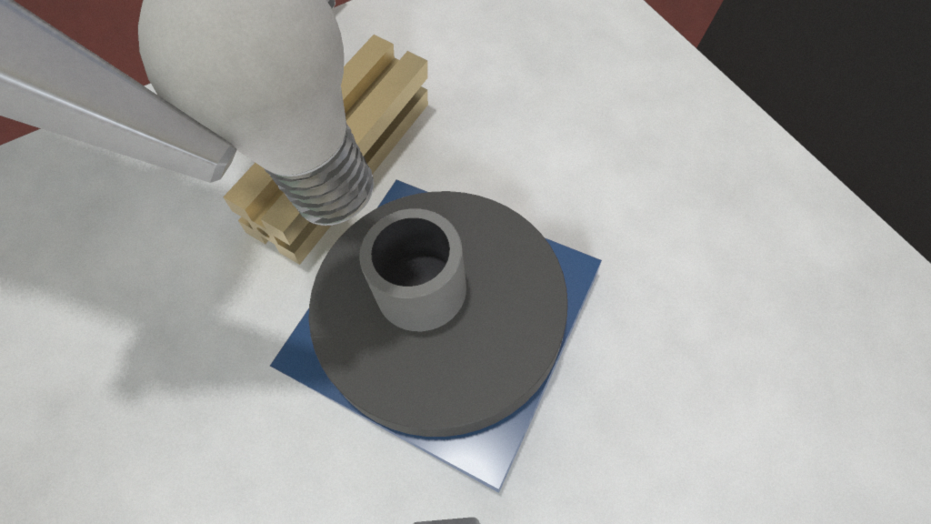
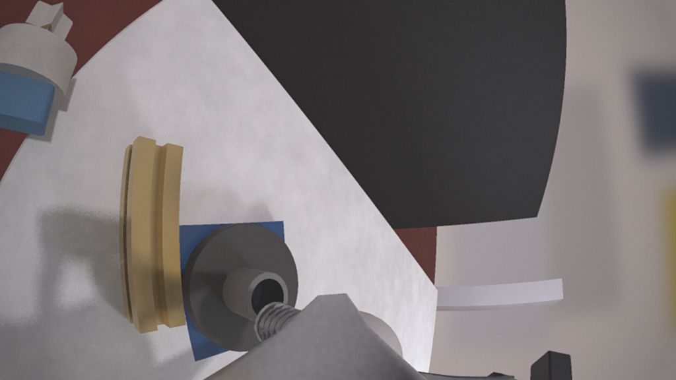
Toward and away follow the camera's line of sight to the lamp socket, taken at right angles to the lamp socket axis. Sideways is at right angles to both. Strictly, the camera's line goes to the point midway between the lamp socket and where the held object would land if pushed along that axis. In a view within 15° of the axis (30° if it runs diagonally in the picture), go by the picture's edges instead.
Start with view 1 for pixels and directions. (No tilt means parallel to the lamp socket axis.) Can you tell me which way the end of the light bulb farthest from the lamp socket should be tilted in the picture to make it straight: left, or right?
Right
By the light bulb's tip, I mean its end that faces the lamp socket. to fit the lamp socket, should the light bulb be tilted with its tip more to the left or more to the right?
left
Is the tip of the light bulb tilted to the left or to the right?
The tip is tilted to the right.
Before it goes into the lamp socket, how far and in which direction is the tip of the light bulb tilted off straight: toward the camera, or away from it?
2° toward the camera
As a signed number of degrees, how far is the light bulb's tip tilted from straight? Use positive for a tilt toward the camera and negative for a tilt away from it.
+2°
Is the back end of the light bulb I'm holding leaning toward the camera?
No.
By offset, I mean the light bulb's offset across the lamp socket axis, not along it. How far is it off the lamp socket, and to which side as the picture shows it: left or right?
16.2 mm to the left
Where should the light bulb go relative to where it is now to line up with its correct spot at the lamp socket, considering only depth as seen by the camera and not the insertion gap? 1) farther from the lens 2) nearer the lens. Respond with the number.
2
